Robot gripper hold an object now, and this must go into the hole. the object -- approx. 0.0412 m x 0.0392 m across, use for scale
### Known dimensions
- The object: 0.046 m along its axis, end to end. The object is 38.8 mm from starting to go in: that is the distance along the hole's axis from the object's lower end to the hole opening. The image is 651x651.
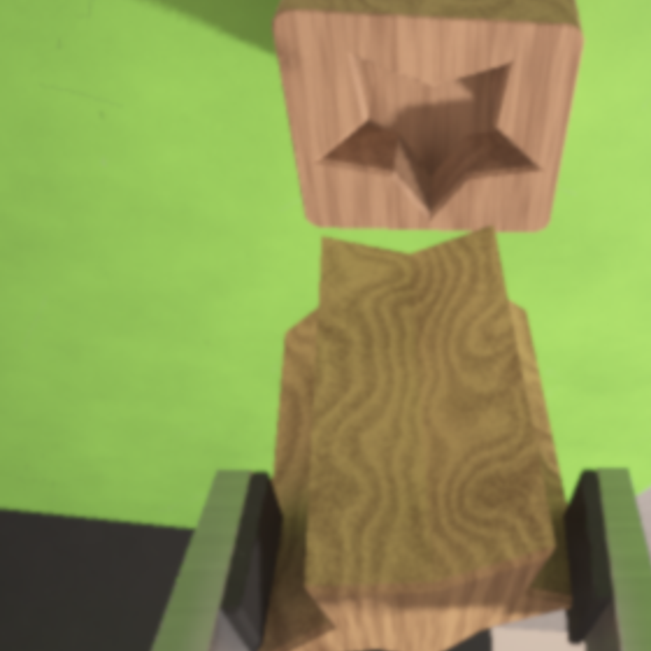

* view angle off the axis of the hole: 43 degrees
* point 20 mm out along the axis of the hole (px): (425, 211)

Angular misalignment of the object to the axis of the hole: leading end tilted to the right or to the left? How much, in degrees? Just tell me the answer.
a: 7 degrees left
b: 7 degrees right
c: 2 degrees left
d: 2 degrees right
a

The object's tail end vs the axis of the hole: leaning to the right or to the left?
right
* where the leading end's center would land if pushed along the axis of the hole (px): (422, 137)
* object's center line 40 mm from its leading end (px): (427, 564)
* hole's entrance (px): (430, 139)

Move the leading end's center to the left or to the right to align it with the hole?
right
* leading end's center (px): (409, 294)
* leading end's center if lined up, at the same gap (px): (419, 296)
